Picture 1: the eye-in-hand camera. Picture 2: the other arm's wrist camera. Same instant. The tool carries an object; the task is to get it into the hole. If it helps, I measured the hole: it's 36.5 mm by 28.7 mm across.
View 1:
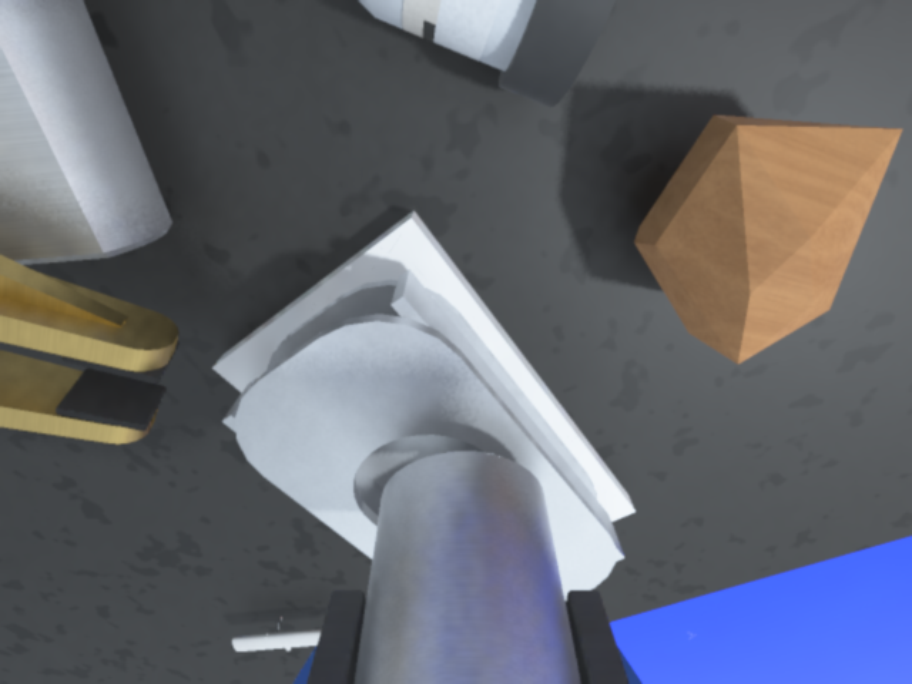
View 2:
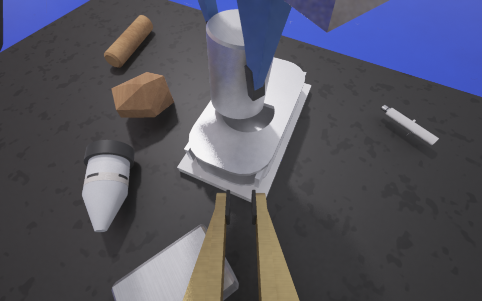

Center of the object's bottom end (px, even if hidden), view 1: [463, 500]
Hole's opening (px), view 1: [429, 493]
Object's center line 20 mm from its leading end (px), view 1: [465, 593]
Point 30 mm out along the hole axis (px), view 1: [421, 625]
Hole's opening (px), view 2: [248, 110]
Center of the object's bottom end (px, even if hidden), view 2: [237, 99]
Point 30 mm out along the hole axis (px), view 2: [247, 75]
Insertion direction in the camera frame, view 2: [0.03, 0.49, 0.87]
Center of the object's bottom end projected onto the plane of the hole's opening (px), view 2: [238, 104]
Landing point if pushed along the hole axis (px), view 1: [462, 483]
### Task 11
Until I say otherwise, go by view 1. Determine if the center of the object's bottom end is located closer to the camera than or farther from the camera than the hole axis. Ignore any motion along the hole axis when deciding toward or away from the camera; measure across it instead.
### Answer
Closer
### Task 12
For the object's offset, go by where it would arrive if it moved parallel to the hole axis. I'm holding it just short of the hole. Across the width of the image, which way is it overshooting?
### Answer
To the right.
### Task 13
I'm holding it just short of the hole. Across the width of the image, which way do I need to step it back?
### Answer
To the left.
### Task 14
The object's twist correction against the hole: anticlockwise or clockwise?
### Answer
The twist correction is anticlockwise.
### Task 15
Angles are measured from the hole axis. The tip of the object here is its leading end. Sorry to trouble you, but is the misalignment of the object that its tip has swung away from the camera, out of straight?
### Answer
No
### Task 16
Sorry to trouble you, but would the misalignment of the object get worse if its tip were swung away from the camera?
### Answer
No
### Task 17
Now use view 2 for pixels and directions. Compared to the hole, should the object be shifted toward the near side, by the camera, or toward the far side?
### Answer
Toward the near side, 5.3 mm.
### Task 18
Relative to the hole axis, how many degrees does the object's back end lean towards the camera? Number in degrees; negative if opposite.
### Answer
-3
